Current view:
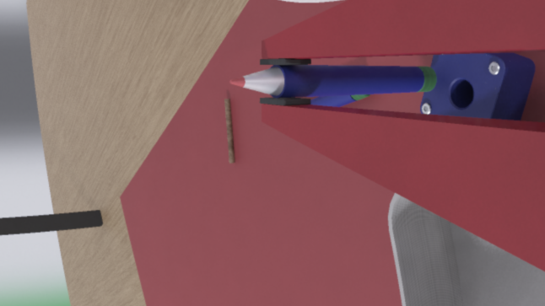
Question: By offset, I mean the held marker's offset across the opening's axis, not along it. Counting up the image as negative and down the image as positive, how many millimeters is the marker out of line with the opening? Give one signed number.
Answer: -8 mm
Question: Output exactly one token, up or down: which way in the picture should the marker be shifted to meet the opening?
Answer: down
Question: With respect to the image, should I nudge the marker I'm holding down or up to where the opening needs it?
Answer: down
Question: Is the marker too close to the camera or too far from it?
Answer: Too far
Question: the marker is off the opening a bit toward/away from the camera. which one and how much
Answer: away, 16 mm
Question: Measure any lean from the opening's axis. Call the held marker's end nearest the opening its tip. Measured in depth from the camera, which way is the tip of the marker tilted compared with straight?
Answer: Toward the camera
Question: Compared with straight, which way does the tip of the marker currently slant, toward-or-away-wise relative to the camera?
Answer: Toward the camera
